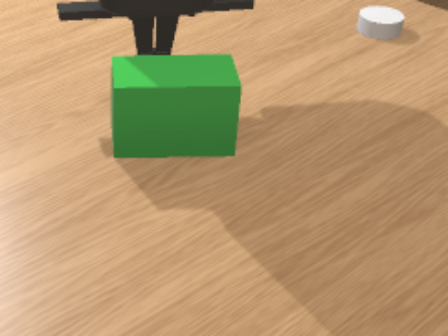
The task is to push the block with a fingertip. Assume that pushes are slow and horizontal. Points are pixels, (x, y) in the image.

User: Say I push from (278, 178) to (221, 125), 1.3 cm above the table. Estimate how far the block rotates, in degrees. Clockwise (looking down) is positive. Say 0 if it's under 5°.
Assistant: -17
